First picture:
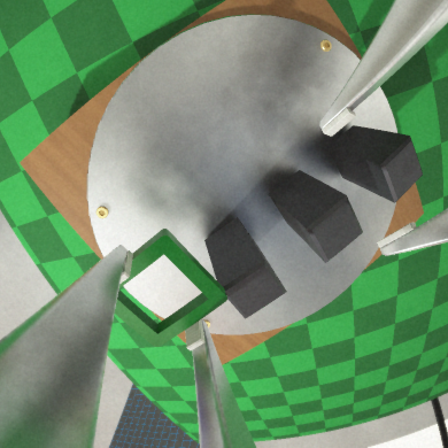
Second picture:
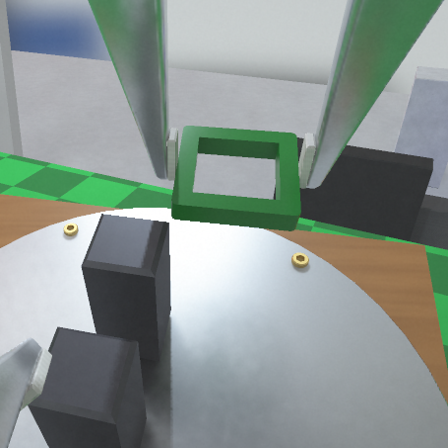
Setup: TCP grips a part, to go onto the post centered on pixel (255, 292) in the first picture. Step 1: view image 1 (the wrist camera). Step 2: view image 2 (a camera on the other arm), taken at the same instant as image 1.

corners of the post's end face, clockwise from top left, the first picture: [224, 291], [264, 265], [284, 293], [247, 317]
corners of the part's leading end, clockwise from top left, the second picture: [182, 141], [292, 149], [296, 232], [170, 219]
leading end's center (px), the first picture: [160, 288]
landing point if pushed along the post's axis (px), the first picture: [160, 284]
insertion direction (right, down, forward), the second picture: [0.09, 0.67, 0.73]
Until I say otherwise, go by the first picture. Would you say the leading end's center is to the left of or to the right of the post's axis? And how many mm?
34 mm left
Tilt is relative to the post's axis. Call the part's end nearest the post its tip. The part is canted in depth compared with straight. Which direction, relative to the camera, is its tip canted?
Away from the camera
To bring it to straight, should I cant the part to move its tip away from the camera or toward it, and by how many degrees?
Tip toward the camera, 3°
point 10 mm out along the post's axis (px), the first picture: [262, 308]
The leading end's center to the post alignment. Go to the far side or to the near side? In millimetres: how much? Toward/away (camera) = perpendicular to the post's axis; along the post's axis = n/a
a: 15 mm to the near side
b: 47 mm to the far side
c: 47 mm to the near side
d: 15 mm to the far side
d
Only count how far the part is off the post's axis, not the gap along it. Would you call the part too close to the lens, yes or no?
Yes
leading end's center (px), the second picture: [234, 183]
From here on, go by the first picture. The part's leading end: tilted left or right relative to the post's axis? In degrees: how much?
1° left
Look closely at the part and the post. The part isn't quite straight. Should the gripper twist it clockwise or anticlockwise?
clockwise
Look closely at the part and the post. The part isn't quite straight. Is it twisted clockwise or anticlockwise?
anticlockwise
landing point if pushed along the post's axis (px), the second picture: [233, 189]
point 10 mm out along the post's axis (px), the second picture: [123, 214]
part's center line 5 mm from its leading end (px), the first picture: [160, 295]
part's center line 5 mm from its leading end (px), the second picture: [236, 170]
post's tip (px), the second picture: [126, 240]
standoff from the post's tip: 2 mm
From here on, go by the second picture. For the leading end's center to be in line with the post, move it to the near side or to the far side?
near side
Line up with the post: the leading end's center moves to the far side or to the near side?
near side
